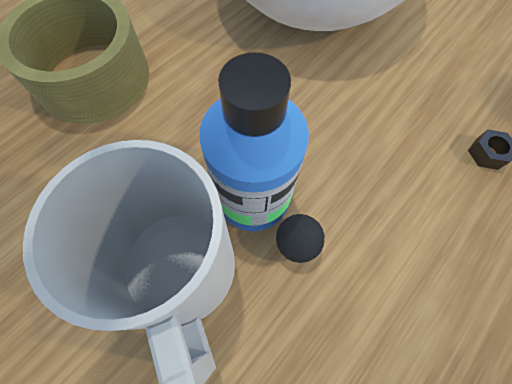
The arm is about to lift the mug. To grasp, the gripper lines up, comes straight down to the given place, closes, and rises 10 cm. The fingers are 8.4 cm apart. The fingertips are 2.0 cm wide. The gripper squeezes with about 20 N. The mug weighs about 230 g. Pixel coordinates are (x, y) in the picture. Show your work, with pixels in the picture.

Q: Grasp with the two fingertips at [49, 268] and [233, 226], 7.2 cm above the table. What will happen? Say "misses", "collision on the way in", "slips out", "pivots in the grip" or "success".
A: Way in: clear.
The fingers overlap it by 2.6 cm from their tips.
Width at the pads: 7.4 cm
Once gripped, the pads press on it head-on.
Weight: about 230 g
Center of mass: [165, 263], 0.5 cm horizontally from the middle of where it's gripped
The pads can hold that.
Answer: success
